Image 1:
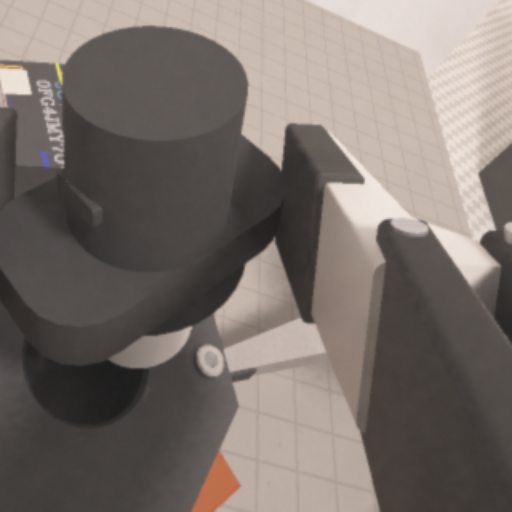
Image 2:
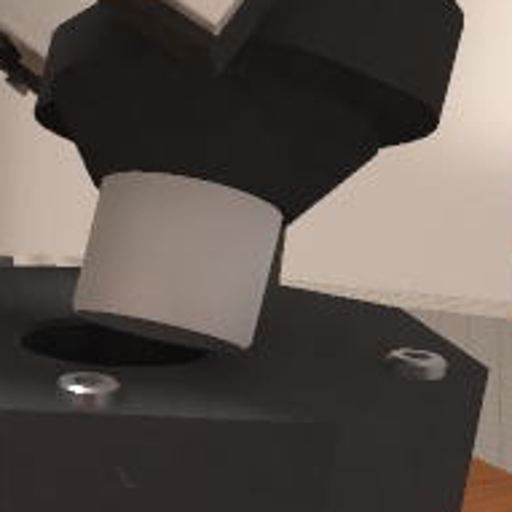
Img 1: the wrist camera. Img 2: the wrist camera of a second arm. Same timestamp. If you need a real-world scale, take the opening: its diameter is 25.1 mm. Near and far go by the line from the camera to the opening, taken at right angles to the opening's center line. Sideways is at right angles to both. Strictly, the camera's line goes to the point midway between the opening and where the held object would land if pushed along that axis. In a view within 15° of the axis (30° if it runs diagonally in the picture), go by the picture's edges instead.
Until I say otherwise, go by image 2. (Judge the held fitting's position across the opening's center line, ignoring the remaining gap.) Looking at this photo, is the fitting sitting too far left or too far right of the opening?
It's sitting too far right.

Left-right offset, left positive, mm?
-5.6 mm

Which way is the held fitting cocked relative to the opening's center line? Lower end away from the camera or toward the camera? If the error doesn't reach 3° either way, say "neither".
Toward

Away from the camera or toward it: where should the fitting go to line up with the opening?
Away from it
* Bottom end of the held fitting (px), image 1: (140, 321)
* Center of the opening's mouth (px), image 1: (88, 356)
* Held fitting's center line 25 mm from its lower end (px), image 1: (145, 243)
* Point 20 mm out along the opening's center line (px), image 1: (124, 309)
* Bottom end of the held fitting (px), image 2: (158, 331)
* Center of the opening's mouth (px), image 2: (113, 339)
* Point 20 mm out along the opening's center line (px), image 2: (124, 184)
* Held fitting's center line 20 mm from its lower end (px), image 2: (198, 169)
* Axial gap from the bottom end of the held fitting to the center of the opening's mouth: 3.9 mm
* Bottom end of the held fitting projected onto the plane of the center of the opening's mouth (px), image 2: (156, 362)
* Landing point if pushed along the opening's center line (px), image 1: (133, 329)

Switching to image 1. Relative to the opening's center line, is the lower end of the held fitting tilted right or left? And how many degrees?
Right, 20°

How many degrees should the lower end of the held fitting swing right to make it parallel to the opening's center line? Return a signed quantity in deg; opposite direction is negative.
-20

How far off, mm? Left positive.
-3.9 mm

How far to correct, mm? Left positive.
3.9 mm
